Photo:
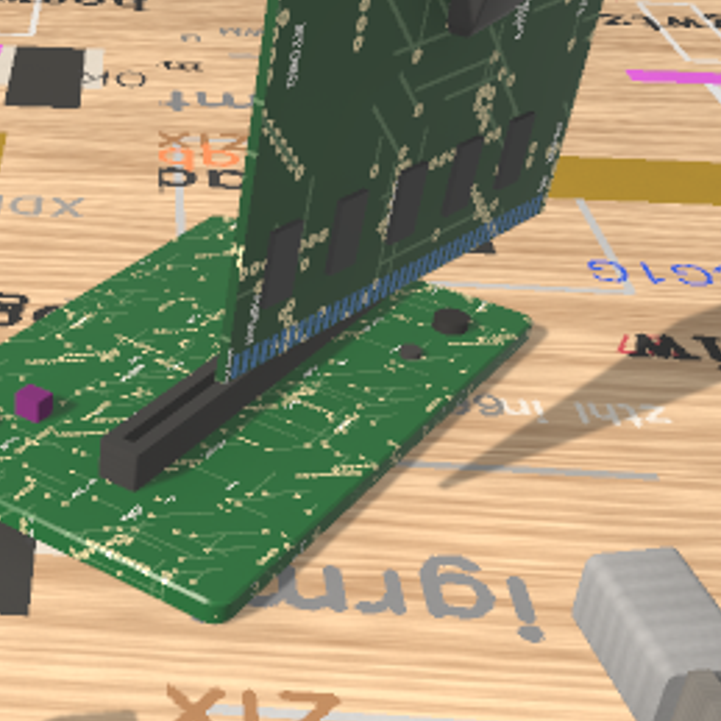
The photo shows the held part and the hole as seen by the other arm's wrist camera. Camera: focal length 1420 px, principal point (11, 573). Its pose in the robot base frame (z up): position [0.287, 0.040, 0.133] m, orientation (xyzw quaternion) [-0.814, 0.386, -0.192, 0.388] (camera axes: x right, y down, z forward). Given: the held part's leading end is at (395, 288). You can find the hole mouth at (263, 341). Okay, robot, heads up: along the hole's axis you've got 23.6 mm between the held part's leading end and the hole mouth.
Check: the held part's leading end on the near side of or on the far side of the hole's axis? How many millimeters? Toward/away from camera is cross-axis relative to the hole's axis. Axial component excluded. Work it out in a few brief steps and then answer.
Lower end at (395, 288), hole at (263, 341)
Gap along the axis ≈ 23.6 mm
Pushed straight in, it lands at (368, 422)
Its miss has a component of 65.8 px to the near side
Scale that way ≈ 3.05 px/mm
Offset = 65.8 / 3.05 = 21.6 mm
So: Near side, 21.6 mm

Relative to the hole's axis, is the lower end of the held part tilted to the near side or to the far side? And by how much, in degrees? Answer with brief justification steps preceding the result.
If it were straight, the held part would be seen about 64° from end-on
It's seen about 63° from end-on
Its rear end leans 64 - 63 = 1° to the near side, so its lower end points to the far side
So: Far side, 1 degree

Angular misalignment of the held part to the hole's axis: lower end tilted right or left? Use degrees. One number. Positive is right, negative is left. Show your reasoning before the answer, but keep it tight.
Lower end at (395, 288)
30 mm back along its center line: (439, 89)
If it were straight, that would be at (436, 88)
The difference has a component of 3.6 px right
At about 7.58 px/mm, that's 3.6 / 7.58 = 0.5 mm
Its rear end leans asin(0.5 / 30) = 1° that way, so its lower end points left
So: -1

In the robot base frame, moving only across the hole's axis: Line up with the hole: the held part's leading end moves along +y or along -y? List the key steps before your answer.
Move right ≈ -19.2 mm, along [0.42, -0.91, 0.00]
Move to the far side ≈ 21.6 mm, along [0.91, 0.42, 0.00]
y: -19.2 × -0.91 + 21.6 × 0.42 = 26.5 mm
So: +y

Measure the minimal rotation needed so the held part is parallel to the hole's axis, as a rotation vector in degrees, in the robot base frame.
[-1, 0, 0]

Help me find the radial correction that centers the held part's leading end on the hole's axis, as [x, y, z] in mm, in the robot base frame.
[11.7, 26.4, 0.0]

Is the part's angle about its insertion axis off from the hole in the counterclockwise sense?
No.

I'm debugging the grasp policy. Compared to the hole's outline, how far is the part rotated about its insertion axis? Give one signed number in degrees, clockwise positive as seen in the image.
8°

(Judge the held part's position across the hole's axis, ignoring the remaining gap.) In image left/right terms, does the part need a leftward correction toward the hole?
Yes

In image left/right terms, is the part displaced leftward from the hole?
No
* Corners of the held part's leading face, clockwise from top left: (223, 375), (528, 212), (537, 215), (232, 380)
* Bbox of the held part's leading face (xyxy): [223, 212, 537, 380]
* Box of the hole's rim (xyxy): [126, 260, 375, 439]
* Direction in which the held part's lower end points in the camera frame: [-0.03, 0.77, 0.64]
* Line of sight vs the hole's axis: 61 degrees
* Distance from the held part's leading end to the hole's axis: 28.9 mm
